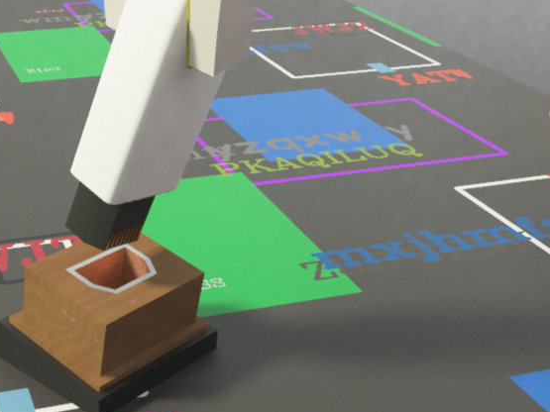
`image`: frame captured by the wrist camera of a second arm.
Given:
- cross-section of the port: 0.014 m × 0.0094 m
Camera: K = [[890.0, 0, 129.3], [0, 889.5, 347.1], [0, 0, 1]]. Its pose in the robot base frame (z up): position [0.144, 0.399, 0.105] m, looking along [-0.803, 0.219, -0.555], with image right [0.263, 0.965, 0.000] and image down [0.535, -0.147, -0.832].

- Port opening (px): (116, 269)
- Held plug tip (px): (105, 233)
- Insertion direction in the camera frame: [-0.11, 0.76, 0.64]
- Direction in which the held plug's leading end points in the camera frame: [-0.32, 0.73, 0.61]
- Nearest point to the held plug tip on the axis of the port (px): (120, 237)
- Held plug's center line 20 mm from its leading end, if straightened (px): (115, 137)
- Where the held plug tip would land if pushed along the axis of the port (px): (101, 265)
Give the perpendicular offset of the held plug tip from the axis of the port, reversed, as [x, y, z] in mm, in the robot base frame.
[1.7, 2.5, -0.4]
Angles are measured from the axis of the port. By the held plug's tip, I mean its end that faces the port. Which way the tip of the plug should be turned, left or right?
It should be turned to the right.
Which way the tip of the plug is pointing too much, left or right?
It points too much to the left.
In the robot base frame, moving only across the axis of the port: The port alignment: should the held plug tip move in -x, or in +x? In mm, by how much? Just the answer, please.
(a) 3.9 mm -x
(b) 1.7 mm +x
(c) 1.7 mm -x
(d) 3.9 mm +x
b
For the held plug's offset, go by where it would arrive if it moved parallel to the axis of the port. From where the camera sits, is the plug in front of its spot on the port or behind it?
behind
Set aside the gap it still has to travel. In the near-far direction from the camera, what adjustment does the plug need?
Move it nearer the camera.
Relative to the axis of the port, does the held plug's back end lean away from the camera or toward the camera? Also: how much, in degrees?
Away, 0.8°
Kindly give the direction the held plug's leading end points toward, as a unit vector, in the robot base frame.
[-0.18, -0.28, -0.94]
